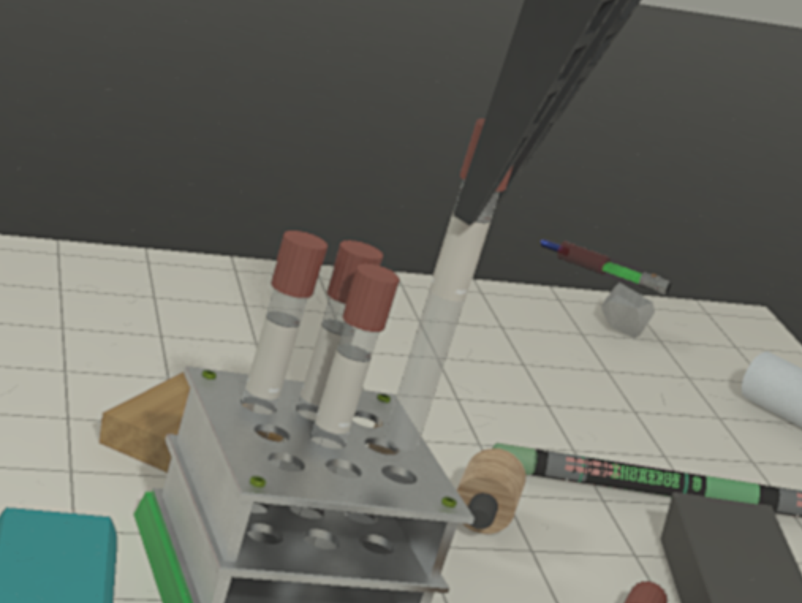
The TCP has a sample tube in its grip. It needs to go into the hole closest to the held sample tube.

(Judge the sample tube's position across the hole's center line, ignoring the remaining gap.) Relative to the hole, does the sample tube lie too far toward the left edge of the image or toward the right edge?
It lies too far toward the left edge.
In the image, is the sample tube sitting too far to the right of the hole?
No
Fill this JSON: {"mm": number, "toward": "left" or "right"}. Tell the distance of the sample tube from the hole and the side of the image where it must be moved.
{"mm": 2, "toward": "right"}
